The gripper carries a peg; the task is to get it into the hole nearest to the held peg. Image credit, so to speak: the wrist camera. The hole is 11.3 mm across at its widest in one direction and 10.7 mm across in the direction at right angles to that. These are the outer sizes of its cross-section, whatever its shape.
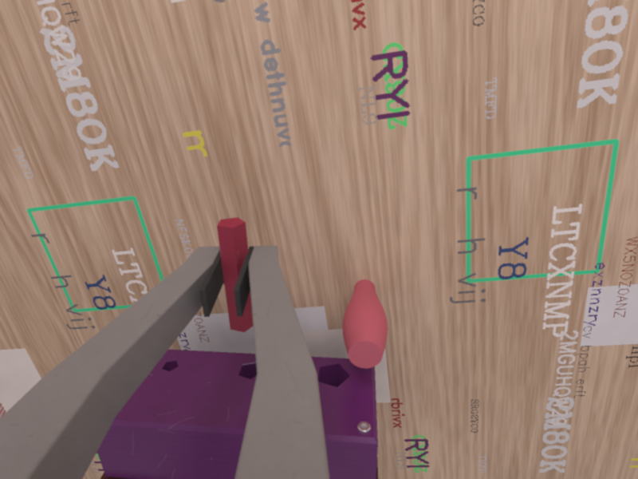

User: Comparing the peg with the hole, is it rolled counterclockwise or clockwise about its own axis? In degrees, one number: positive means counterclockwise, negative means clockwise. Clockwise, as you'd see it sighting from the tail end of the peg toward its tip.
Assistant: +5
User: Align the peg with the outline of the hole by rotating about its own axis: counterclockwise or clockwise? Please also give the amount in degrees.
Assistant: 5° clockwise
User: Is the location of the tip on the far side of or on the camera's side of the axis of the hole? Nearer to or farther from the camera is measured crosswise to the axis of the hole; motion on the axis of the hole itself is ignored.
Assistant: Camera's side
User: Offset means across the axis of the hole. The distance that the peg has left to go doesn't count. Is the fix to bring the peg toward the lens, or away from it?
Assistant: Away from the lens, 5.2 mm.
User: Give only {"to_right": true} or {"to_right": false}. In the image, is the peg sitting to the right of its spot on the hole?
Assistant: {"to_right": false}
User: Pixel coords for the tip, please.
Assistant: [242, 324]
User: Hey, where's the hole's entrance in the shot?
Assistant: [250, 370]
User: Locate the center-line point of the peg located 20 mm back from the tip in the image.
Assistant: [237, 285]
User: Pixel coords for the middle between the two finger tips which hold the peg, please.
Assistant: [239, 258]
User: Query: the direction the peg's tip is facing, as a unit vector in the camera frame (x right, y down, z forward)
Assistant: [0.02, 0.91, 0.41]
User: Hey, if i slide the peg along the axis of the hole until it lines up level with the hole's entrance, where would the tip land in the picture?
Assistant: [248, 378]
